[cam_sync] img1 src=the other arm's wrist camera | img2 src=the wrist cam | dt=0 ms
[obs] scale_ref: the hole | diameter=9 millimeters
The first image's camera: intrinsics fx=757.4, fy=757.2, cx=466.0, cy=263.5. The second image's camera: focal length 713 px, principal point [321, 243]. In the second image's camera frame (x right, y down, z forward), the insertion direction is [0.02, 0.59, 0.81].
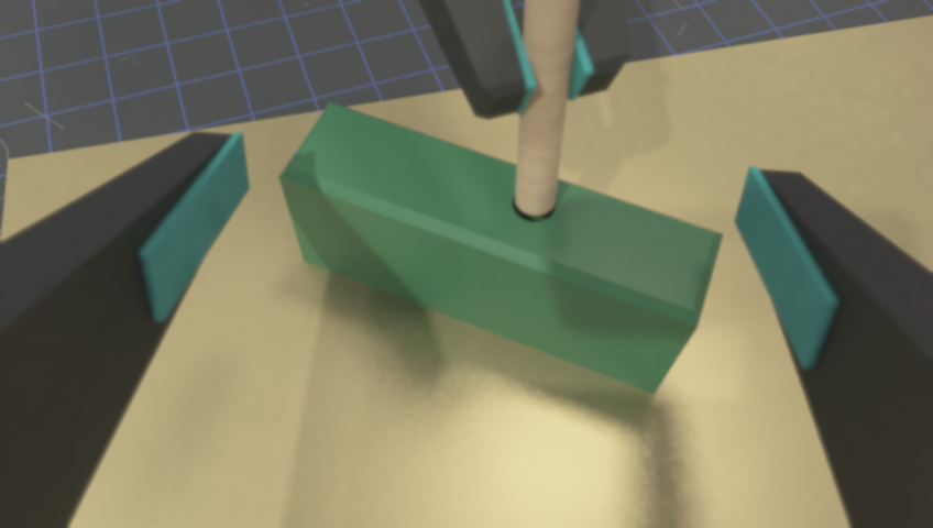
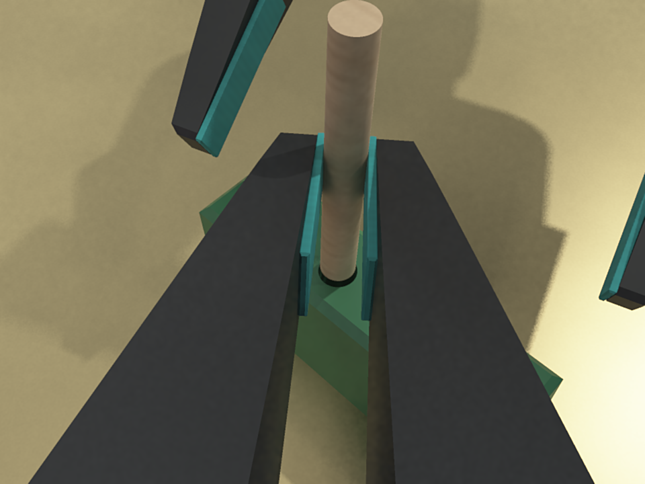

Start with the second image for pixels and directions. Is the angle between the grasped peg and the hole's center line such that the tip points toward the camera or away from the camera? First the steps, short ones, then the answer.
If it were straight, the grasped peg would be seen about 34° from end-on
It's seen about 31° from end-on
Its top leans 34 - 31 = 3° toward the camera, so its tip points away from the camera
Answer: away
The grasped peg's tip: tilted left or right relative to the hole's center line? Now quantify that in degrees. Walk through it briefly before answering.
Tip at [337, 265]
50 mm back along its center line: [348, 110]
If it were straight, that would be at [338, 99]
The difference has a component of 10.6 px right
At about 5.97 px/mm, that's 10.6 / 5.97 = 1.8 mm
Its top leans asin(1.8 / 50) = 2° that way, so its tip points left
Answer: 2 deg left
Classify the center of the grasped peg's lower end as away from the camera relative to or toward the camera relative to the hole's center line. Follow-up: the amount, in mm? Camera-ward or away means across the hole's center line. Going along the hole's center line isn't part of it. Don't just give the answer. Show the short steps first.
The second image: tip at [337, 265], hole at [337, 270]
The first image: tip at [535, 199], hole at [534, 203]
Let g be the gap along the axis, d the offset away from the second image's camera, and s the offset to the right in the second image
s ≈ 0.0 mm
In the second image it looks 1.2 mm out along the axis: 0.55 g + 0.83 d = 1.2
In the first image it looks 1.0 mm out along the axis: 0.59 g - 0.69 d - 0.42 s = 1.0
Solving: g = 1.9 mm, d = 0.2 mm
Answer: 0.2 mm away
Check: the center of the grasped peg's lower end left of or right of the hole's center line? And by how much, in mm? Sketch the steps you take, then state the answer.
Tip at [337, 265], hole at [337, 270]
Gap along the axis ≈ 1.9 mm
Pushed straight in, it lands at [337, 270]
Its miss has a component of 0.0 px right
Scale that way ≈ 4.39 px/mm
Offset = 0.0 / 4.39 = 0.0 mm
Answer: 0.0 mm
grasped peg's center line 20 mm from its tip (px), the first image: [541, 129]
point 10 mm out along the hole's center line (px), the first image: [539, 173]
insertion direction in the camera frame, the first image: [-0.03, 0.52, 0.86]
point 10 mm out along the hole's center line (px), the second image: [337, 245]
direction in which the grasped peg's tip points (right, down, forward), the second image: [-0.02, 0.54, 0.84]
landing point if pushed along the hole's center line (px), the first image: [534, 204]
